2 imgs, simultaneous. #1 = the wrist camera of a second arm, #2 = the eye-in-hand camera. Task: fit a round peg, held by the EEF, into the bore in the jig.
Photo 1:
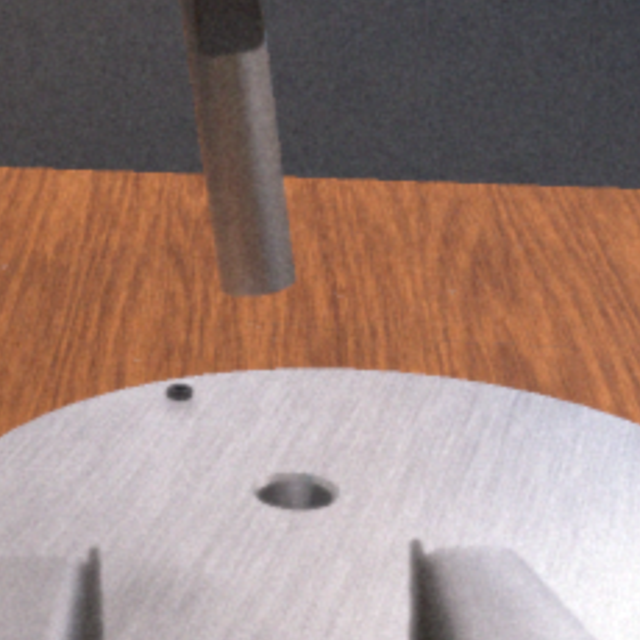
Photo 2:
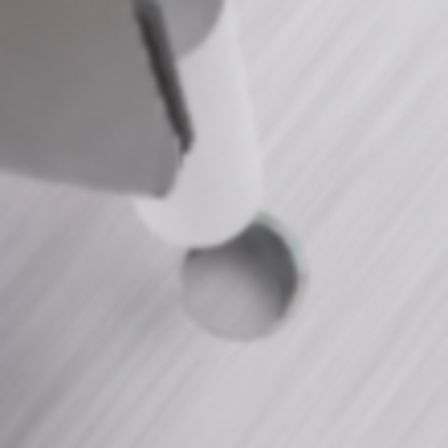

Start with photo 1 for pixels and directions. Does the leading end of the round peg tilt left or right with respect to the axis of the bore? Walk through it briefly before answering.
Leading end at (258,283)
30 mm back along its center line: (230,74)
If it were straight, that would be at (267,72)
The difference has a component of 36.6 px left
At about 7.42 px/mm, that's 36.6 / 7.42 = 4.9 mm
Its upper end leans asin(4.9 / 30) = 9° that way, so its leading end points right
=> Right

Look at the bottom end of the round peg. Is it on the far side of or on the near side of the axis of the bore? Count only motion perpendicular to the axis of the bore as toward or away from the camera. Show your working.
Leading end at (258,283), bore at (295,491)
Gap along the axis ≈ 32.4 mm
Pushed straight in, it lands at (249,491)
Its miss has a component of 2.9 px to the near side
Scale that way ≈ 2.88 px/mm
Offset = 2.9 / 2.88 = 1.0 mm
=> Near side
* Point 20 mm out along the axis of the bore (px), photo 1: (302,364)
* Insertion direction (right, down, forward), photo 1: [-0.02, 0.92, 0.39]
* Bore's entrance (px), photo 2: (241,274)
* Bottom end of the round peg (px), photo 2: (197,182)
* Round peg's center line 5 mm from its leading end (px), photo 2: (192,165)
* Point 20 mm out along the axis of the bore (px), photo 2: (262,235)
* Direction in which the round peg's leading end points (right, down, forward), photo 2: [0.04, 0.21, 0.98]
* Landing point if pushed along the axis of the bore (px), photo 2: (172,253)

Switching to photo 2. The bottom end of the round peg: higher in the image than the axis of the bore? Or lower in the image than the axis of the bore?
Higher

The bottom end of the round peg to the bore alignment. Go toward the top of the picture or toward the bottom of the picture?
Down

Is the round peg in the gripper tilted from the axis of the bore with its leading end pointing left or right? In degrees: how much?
9 deg right

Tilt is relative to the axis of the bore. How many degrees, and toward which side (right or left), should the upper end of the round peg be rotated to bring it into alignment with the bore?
9° to the right
